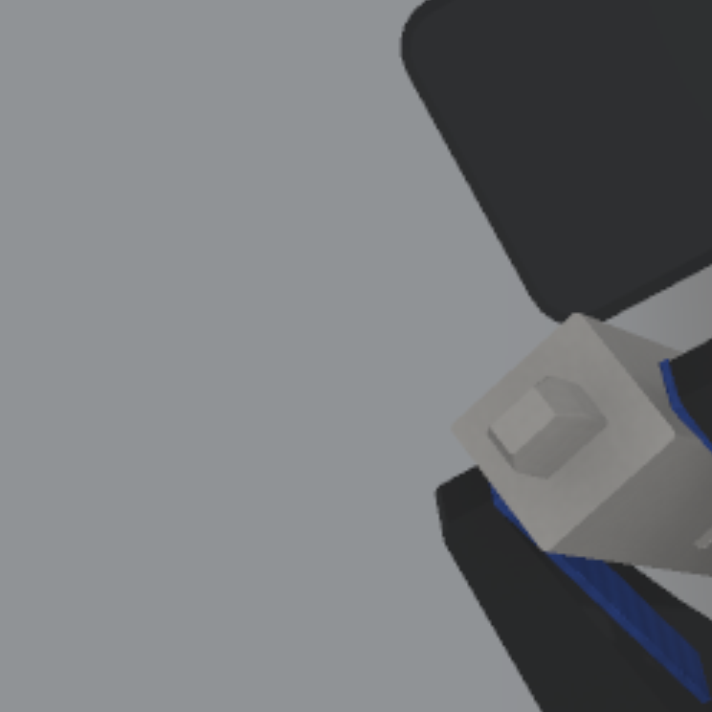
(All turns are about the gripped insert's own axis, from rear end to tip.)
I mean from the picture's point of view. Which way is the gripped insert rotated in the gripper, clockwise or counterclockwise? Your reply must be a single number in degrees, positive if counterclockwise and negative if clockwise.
13.9
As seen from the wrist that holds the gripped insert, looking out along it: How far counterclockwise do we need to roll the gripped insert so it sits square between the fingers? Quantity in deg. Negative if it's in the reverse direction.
13.9
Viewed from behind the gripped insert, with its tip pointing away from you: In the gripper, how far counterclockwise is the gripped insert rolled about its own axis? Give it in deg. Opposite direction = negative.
-13.9
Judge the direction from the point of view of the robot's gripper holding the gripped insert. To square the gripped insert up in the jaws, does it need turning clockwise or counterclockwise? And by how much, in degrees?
13.9° counterclockwise
